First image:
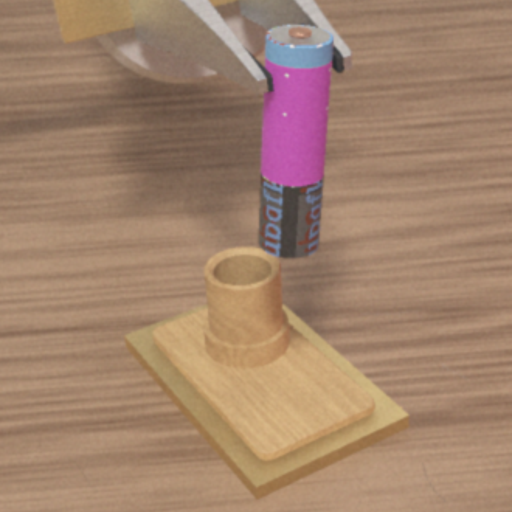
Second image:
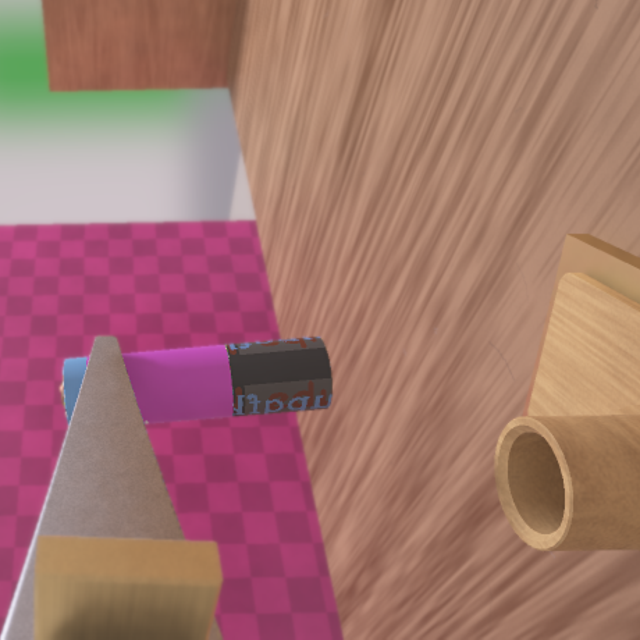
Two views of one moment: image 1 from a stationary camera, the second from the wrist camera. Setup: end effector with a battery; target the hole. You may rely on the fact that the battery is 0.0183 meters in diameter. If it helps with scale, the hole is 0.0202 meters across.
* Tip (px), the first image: [288, 243]
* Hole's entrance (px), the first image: [242, 266]
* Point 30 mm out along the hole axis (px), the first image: [237, 190]
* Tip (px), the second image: [323, 372]
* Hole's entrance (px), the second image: [528, 482]
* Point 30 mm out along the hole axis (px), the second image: [380, 484]
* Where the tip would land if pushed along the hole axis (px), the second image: [446, 370]
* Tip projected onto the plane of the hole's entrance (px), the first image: [291, 326]
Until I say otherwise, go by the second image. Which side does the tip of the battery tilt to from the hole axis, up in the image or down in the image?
Up
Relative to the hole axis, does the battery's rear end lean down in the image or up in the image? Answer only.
Down
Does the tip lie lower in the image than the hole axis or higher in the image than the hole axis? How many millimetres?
25.1 mm higher
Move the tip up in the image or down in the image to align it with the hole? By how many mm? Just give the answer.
25.1 mm down
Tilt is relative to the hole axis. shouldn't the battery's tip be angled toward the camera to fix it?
no
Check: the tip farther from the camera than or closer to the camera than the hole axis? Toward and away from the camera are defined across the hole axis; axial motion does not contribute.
Farther
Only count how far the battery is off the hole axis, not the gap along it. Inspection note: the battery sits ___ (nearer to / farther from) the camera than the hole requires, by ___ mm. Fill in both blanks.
Farther from, 30.5 mm
